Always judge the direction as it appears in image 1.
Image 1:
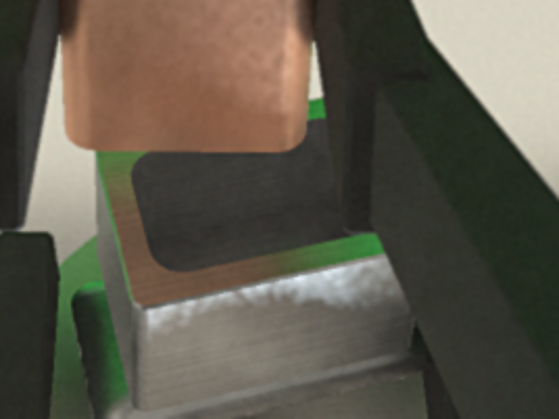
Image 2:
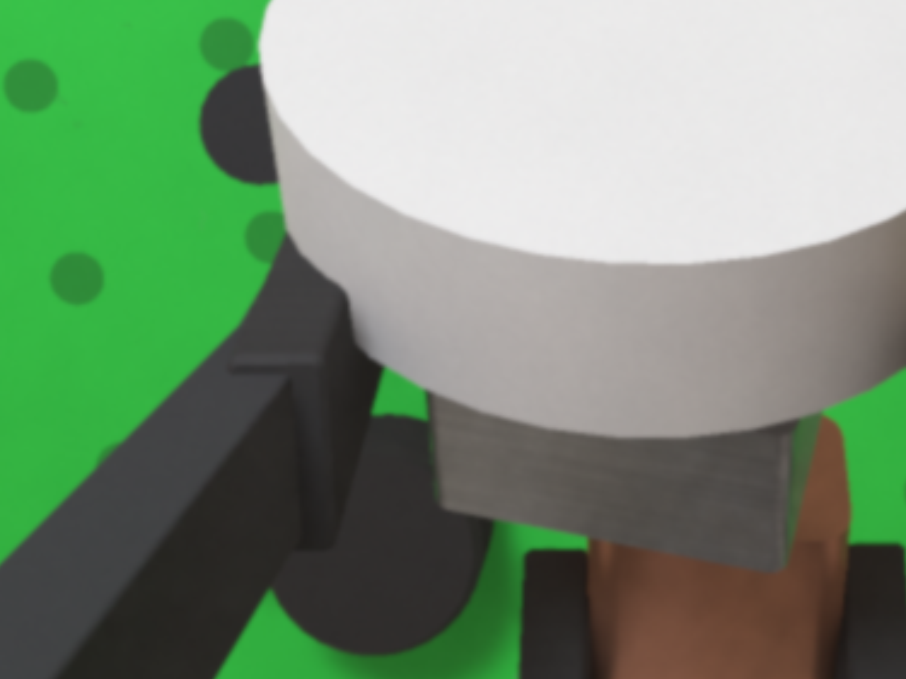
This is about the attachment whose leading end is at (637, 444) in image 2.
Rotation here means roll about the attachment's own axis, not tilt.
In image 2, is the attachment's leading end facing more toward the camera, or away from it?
away
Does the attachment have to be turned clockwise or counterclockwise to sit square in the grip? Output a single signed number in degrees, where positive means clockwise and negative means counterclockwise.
14
